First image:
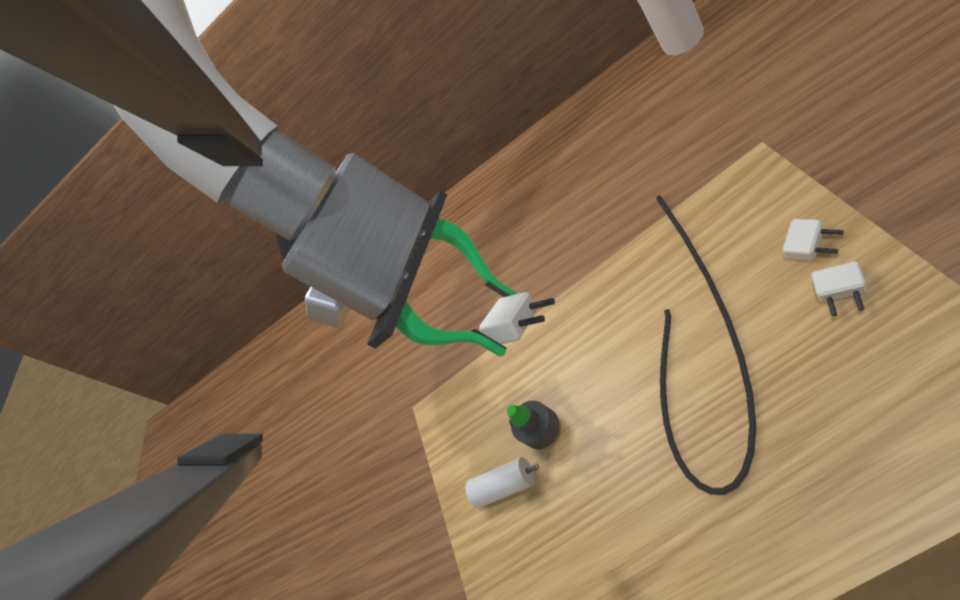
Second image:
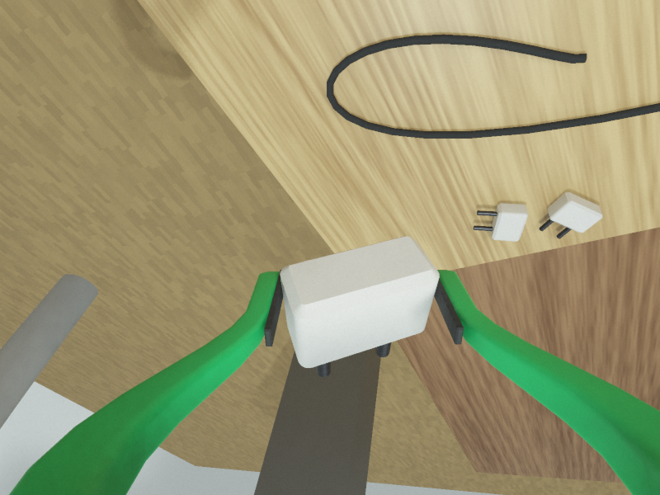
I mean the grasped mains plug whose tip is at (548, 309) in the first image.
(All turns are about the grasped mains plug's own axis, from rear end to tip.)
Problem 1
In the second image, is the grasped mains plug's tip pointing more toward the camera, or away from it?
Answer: Away

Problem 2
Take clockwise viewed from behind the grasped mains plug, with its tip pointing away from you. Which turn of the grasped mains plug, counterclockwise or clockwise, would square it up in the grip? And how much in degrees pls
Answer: Clockwise, 19 degrees
